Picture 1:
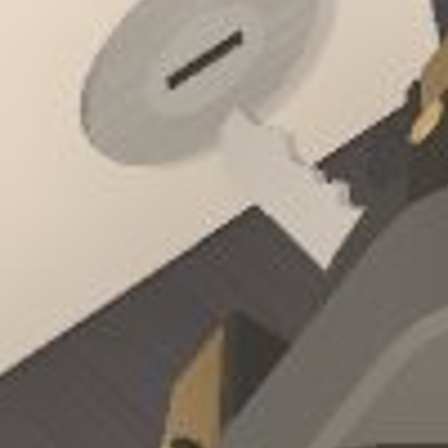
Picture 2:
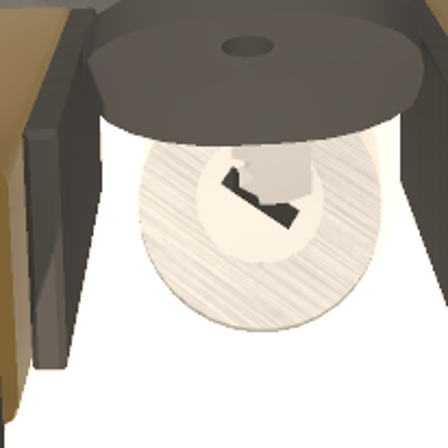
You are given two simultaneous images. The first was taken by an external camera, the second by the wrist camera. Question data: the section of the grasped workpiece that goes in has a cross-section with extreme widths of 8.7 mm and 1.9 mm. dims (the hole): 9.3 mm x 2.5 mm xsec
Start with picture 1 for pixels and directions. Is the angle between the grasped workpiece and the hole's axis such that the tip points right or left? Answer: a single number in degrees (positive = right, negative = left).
-4
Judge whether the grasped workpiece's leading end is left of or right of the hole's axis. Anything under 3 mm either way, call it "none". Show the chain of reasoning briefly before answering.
Tip at (233, 119), hole at (204, 60)
Gap along the axis ≈ 8.8 mm
Pushed straight in, it lands at (183, 63)
Its miss has a component of 18.3 px left
Scale that way ≈ 9.96 px/mm
Offset = 18.3 / 9.96 = 1.8 mm
=> none
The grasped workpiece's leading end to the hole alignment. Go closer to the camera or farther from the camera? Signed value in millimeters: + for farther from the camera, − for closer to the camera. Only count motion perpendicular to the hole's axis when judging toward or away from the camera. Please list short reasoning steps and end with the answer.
Picture 1: tip at (233, 119), hole at (204, 60)
Picture 2: tip at (271, 194), hole at (259, 197)
Let g be the gap along the axis, d the offset away from picture 1's camera, and s the offset to the right in picture 1
s ≈ -1.8 mm
In picture 1 it looks 6.3 mm out along the axis: 0.85 g + 0.53 d = 6.3
In picture 2 it looks 0.4 mm out along the axis: 0.32 g + 0.92 d + 0.22 s = 0.4
Solving: g = 8.8 mm, d = -2.2 mm
=> 2.2
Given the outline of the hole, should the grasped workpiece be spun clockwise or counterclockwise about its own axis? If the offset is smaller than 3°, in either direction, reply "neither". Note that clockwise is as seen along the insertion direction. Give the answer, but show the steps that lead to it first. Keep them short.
Across its tip, its midline runs from (226, 130) to (240, 109)
Matched to the hole, that would run from (223, 126) to (243, 112)
So it's rolled about 35° counterclockwise
=> Clockwise
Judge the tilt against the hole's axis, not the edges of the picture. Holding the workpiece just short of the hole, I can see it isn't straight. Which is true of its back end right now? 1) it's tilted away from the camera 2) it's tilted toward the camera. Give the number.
2
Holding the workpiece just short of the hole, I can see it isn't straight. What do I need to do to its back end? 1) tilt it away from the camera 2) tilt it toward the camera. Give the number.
1
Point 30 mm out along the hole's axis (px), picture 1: (378, 251)
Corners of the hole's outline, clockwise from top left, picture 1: (165, 78), (240, 28), (244, 42), (169, 91)
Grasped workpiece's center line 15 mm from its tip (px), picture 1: (324, 206)
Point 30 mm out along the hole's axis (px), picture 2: (267, 90)
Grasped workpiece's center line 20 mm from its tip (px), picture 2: (262, 129)
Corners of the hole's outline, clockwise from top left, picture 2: (232, 165), (300, 211), (288, 229), (220, 183)
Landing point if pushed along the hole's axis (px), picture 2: (269, 220)
